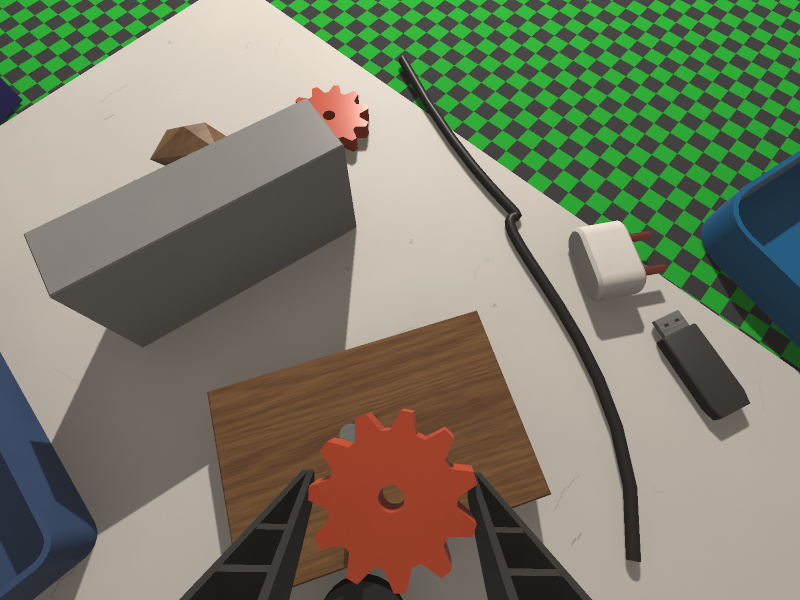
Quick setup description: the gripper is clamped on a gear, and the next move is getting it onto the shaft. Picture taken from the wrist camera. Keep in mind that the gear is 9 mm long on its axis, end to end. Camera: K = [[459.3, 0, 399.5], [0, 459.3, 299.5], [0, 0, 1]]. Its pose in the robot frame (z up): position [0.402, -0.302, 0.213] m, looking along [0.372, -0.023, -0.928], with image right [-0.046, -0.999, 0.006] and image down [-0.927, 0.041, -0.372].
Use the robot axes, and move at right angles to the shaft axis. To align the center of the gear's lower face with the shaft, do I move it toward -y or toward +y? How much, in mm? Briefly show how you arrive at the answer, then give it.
Move to the right ≈ -14.0 mm, along [-0.05, -1.00, 0.00]
Move toward the bottom of the picture ≈ -15.9 mm, along [-1.00, 0.05, 0.00]
y: -14.0 × -1.0 + -15.9 × 0.05 = 13.2 mm
So: 13.2 mm +y
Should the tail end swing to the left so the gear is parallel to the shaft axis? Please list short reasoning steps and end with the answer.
Leading end at [395, 490]
10 mm back along its center line: [390, 499]
If it were straight, that would be at [394, 491]
The difference has a component of 3.9 px to the left
At about 3.8 px/mm, that's 3.9 / 3.8 = 1.0 mm
Its tail end leans asin(1.0 / 10) = 6° that way, so its leading end points to the right
So: no
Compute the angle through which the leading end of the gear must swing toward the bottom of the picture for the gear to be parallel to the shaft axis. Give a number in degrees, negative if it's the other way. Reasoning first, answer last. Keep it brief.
Leading end at [395, 490]
10 mm back along its center line: [390, 499]
If it were straight, that would be at [394, 491]
The difference has a component of 8.3 px toward the bottom of the picture
At about 4.13 px/mm, that's 8.3 / 4.13 = 2.0 mm
Its tail end leans asin(2.0 / 10) = 12° that way, so its leading end points toward the top of the picture
So: 12
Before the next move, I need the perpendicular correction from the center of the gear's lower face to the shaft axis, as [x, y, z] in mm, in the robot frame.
[16.6, 13.3, 0.0]
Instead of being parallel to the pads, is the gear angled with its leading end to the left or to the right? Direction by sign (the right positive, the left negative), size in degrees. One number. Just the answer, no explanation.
6
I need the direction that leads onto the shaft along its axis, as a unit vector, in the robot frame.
[0.00, 0.00, -1.00]
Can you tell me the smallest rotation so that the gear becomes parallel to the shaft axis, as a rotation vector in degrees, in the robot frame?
[6, 11, 0]
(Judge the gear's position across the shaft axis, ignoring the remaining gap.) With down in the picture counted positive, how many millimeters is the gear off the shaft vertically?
15.9 mm
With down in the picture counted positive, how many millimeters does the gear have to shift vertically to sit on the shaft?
-15.9 mm
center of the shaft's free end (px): [350, 434]
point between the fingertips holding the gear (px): [391, 483]
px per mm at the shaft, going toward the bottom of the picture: 3.4
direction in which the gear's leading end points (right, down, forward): [0.10, 0.18, 0.98]
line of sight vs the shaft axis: 8°
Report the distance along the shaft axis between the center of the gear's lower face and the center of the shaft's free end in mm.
Can't tell exactly from nearly end-on: roughly 0 to 16 mm. A look from the side would help.
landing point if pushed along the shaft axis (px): [395, 490]
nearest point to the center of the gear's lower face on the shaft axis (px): [348, 432]
